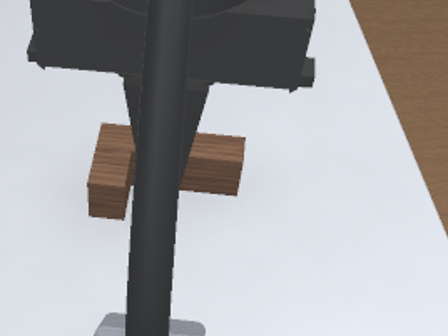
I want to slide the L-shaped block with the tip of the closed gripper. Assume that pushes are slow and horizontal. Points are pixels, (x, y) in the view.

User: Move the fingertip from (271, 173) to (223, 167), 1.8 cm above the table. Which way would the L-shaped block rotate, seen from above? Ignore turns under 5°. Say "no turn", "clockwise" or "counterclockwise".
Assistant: no turn
